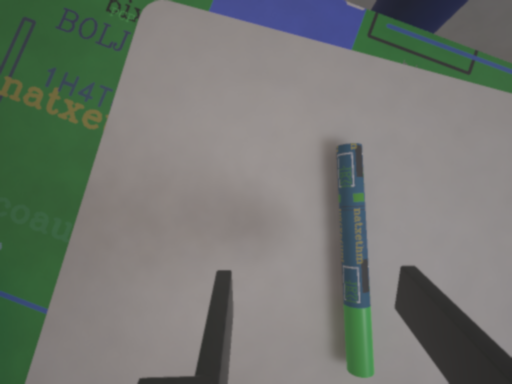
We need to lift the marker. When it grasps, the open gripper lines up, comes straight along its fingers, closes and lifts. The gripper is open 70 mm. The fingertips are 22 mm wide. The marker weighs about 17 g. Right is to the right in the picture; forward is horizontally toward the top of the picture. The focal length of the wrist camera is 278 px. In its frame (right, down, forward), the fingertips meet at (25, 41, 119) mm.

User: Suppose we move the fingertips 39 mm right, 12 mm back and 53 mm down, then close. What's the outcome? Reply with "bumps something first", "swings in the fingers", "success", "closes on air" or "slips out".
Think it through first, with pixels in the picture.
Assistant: Open fingertips: (302, 284) and (414, 281)
Their height above the table: 11 mm
Way in: clear.
The fingers overlap it by 10 mm from their tips.
Width at the pads: 15 mm
Once gripped, the pads press on it about 5° from head-on.
Weight: about 17 g
Center of mass: (354, 255)
The pads can hold that.
Answer: success

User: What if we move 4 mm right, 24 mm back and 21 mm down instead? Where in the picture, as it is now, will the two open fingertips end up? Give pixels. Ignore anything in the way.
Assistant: (244, 327) and (383, 323)

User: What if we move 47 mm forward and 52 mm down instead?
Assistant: (239, 188) and (350, 186)

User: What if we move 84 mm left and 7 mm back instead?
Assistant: (33, 309) and (199, 304)

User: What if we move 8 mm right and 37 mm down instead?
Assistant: (251, 271) and (375, 267)

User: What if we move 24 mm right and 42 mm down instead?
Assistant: (279, 269) and (399, 266)

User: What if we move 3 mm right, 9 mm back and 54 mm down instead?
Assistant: (243, 279) and (355, 276)
